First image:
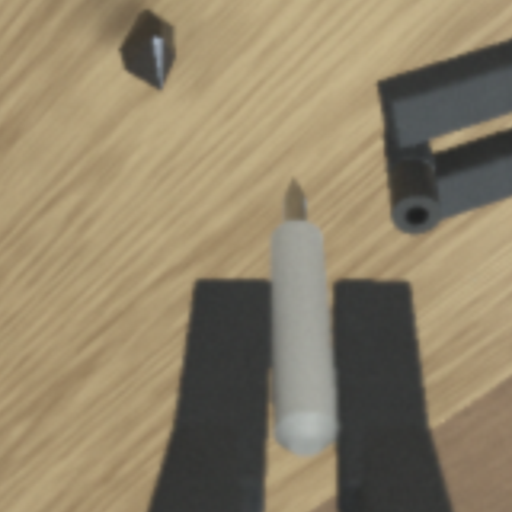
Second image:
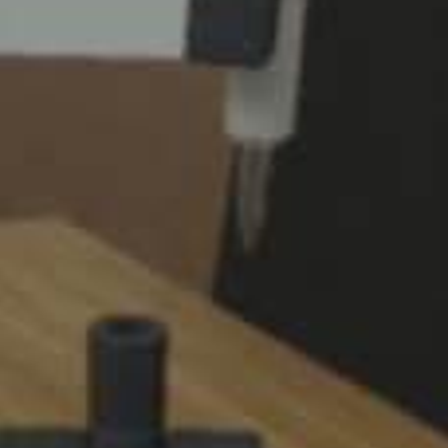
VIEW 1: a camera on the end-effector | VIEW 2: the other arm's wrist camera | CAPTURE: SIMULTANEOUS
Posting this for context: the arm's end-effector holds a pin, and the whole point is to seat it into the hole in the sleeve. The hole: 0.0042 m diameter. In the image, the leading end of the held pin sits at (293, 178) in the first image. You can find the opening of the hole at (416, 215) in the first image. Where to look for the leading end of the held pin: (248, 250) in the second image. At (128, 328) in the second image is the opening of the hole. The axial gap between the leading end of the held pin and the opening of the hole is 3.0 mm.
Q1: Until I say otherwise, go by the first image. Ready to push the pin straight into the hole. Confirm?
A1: No. Swing the pin's back end 3 degrees to the left, pivoting on its tip. Shift the pin 19.7 mm to the right and 12.2 mm away from the viewer. Then slide it straight in.
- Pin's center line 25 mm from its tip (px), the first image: (299, 289)
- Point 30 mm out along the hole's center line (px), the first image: (435, 353)
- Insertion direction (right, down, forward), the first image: [-0.01, -0.64, 0.77]
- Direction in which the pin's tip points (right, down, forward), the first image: [-0.05, -0.62, 0.78]
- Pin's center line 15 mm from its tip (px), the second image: (258, 128)
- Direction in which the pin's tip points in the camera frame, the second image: [-0.03, 0.91, 0.42]
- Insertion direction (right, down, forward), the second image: [-0.01, 0.93, 0.37]
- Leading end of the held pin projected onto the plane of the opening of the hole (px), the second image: (247, 273)
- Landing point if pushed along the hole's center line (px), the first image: (294, 166)
